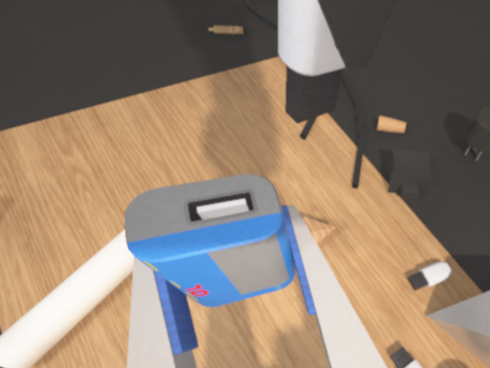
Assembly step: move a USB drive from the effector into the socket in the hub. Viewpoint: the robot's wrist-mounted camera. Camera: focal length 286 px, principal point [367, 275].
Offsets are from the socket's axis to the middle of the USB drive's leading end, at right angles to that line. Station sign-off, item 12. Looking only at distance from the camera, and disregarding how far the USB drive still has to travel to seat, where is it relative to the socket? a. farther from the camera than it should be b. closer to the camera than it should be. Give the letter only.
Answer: a

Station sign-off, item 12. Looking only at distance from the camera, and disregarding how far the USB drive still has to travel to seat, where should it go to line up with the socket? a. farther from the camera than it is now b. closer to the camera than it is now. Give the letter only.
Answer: b

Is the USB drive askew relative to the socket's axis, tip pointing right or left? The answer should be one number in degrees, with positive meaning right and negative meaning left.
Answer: -8

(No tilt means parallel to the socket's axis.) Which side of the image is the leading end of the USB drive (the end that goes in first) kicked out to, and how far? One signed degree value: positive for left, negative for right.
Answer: 8°

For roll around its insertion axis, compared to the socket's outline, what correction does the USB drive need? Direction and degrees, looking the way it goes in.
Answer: Clockwise 24°

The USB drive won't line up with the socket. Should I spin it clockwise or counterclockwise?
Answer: Spin it 24° clockwise.
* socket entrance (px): [221, 206]
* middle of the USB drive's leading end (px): [310, 111]
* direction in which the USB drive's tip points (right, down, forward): [-0.27, 0.42, 0.87]
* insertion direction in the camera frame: [-0.14, 0.39, 0.91]
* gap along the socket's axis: 3.0 mm
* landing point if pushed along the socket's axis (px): [311, 122]
